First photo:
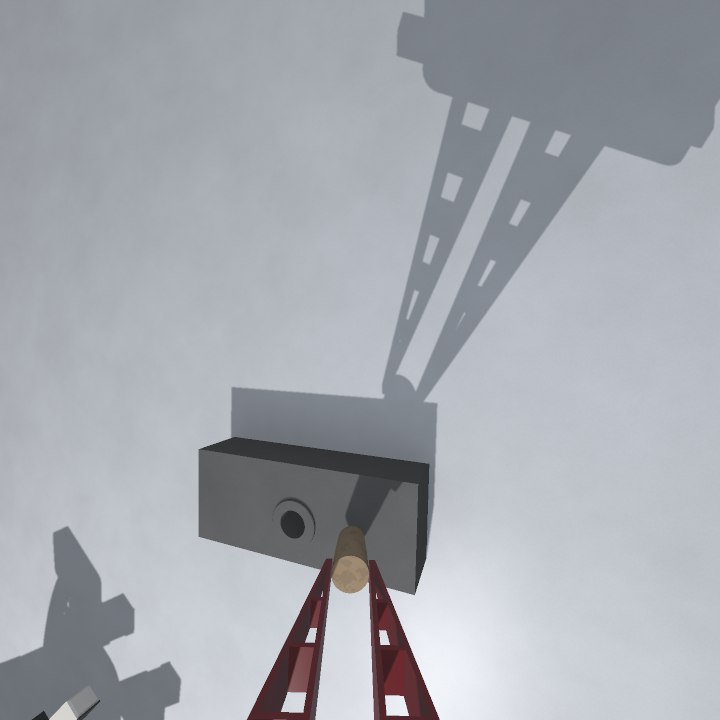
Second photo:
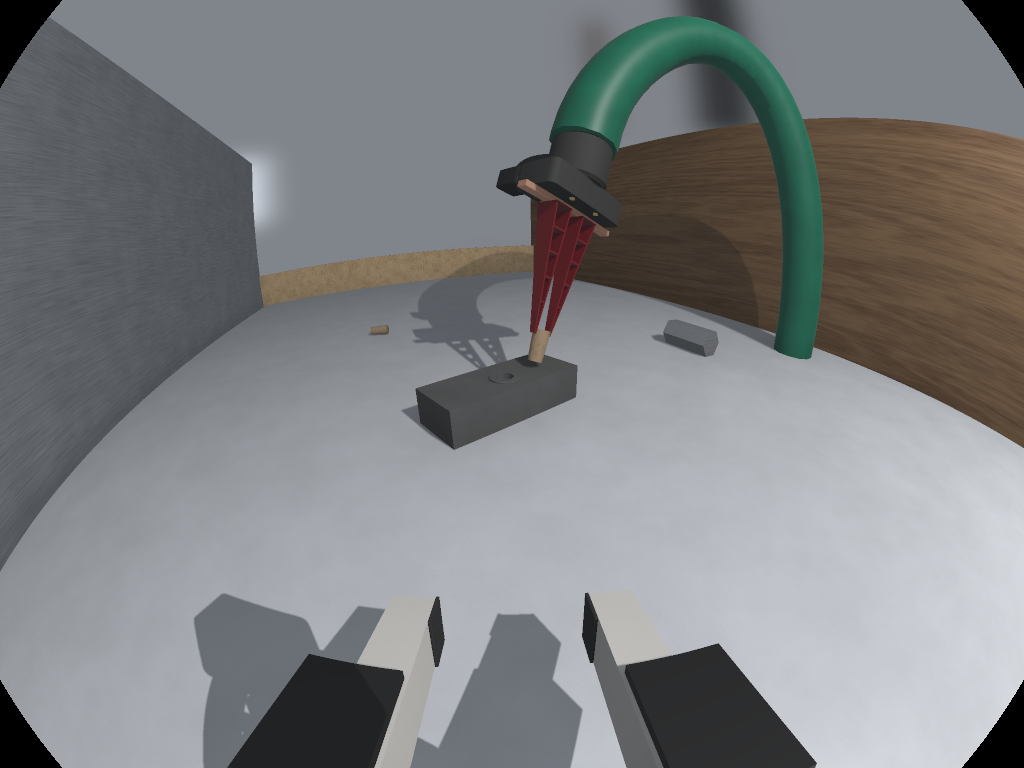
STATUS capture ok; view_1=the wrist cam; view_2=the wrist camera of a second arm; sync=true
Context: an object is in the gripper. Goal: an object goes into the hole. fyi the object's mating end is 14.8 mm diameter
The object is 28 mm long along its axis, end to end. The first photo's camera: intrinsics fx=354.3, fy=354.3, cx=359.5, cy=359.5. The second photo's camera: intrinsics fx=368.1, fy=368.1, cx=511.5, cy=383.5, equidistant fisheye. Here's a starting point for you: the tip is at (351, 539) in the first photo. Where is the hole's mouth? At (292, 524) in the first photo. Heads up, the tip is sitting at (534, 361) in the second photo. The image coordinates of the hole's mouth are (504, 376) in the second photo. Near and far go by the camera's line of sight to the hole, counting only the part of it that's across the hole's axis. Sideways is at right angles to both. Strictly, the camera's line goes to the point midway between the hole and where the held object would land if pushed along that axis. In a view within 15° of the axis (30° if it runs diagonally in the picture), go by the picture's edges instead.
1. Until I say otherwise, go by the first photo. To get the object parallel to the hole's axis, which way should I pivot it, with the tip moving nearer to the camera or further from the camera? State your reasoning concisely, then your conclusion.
Tip at (351, 539)
20 mm back along its center line: (350, 562)
If it were straight, that would be at (334, 562)
The difference has a component of 9.7 px nearer to the camera
At about 1.95 px/mm, that's 9.7 / 1.95 = 5.0 mm
Its tail end leans asin(5.0 / 20) = 14° that way, so its tip points further from the camera
Answer: Nearer

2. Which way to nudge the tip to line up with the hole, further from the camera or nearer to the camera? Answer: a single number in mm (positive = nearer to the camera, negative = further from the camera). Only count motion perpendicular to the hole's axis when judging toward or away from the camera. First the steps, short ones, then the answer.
The first photo: tip at (351, 539), hole at (292, 524)
The second photo: tip at (534, 361), hole at (504, 376)
Let g be the gap along the axis, d the offset away from the first photo's camera, and s the offset to the right in the first photo
s ≈ 26.5 mm
In the first photo it looks -17.7 mm out along the axis: 0.64 g + 0.76 d - 0.07 s = -17.7
In the second photo it looks 12.5 mm out along the axis: 0.93 g - 0.37 d - 0.01 s = 12.5
Solving: g = 4.1 mm, d = -24.3 mm
Answer: -24.3

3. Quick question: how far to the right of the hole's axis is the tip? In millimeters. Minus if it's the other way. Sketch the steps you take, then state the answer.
Tip at (351, 539), hole at (292, 524)
Gap along the axis ≈ 4.1 mm
Pushed straight in, it lands at (354, 535)
Its miss has a component of 52.7 px to the right
Scale that way ≈ 1.99 px/mm
Offset = 52.7 / 1.99 = 26.5 mm
Answer: 26.5

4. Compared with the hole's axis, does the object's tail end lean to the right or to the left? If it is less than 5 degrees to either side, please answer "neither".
Right
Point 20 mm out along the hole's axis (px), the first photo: (270, 543)
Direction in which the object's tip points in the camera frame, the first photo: [-0.01, -0.01, 1.00]
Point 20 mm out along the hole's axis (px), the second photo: (503, 353)
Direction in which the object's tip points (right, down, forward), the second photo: [-0.23, 0.97, 0.13]
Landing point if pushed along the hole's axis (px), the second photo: (534, 365)

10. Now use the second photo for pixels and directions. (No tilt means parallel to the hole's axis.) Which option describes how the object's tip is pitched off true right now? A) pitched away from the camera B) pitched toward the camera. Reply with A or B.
B
